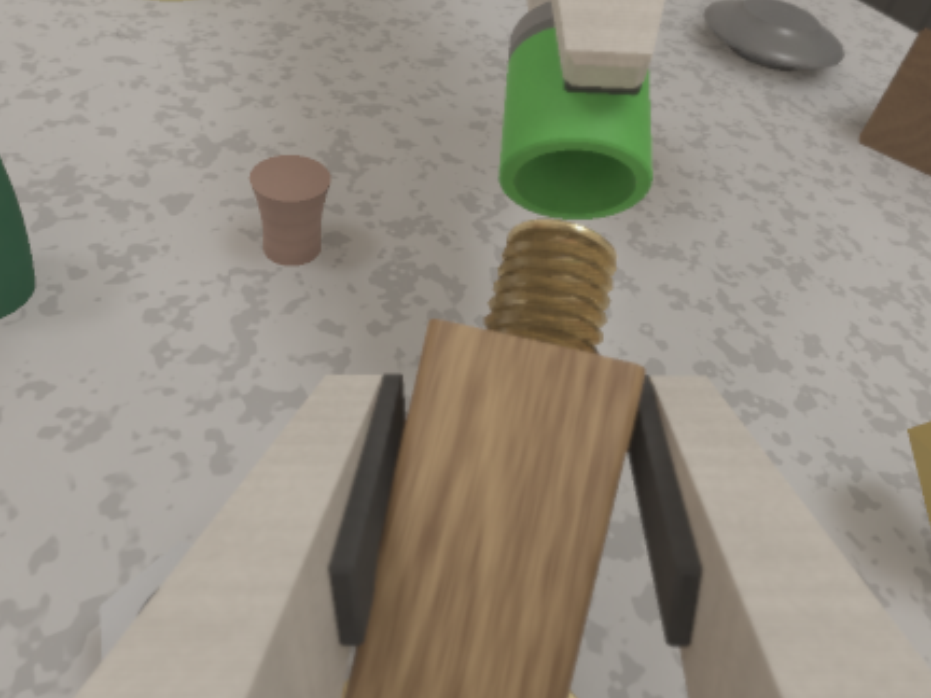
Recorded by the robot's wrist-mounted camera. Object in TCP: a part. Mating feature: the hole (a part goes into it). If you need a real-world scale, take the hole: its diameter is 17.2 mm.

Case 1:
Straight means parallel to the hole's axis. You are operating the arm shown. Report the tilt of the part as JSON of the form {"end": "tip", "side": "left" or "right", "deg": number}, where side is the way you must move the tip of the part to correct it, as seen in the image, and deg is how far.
{"end": "tip", "side": "left", "deg": 9.8}
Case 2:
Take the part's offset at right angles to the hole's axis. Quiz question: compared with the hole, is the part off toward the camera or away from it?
Away from it
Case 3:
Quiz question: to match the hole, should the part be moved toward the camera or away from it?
Toward it
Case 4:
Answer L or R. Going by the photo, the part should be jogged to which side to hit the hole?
R
